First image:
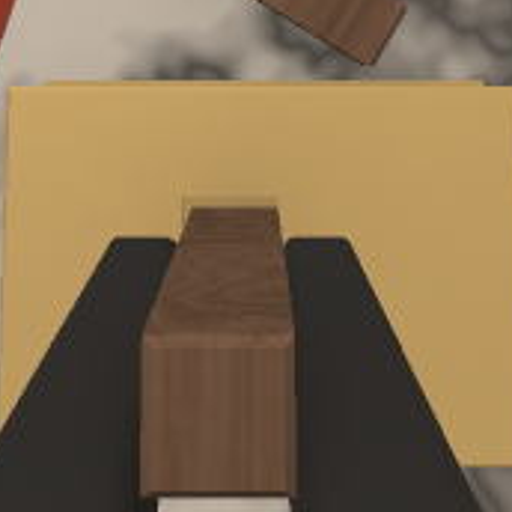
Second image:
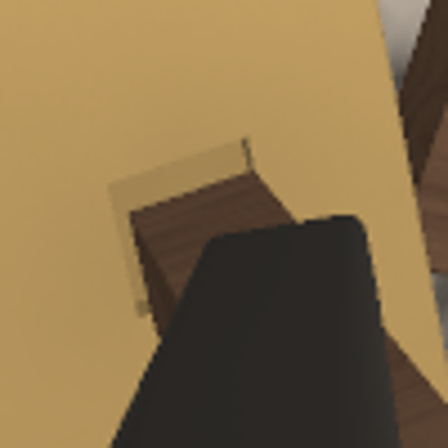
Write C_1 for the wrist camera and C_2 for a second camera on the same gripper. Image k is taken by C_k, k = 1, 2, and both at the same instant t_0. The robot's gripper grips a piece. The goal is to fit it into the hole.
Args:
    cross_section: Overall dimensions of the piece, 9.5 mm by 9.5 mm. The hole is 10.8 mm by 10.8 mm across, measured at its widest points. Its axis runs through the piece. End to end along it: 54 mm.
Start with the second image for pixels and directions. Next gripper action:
It's lined up and straight, so guide it straight in.

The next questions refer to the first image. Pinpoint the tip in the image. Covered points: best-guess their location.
(235,250)

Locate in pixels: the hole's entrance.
(231,245)

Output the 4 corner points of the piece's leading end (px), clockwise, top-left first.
(198,212), (271,212), (271,289), (197,289)

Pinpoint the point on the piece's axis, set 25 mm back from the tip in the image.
(229,304)

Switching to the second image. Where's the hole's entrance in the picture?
(193,226)

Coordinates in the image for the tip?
(202,246)

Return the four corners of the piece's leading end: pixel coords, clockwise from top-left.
(136,214), (244,177), (265,277), (160,316)

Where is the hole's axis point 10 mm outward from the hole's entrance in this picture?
(232,284)

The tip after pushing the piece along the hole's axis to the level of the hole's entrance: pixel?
(193,233)

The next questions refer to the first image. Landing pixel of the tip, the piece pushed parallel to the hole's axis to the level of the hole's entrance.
(235,246)
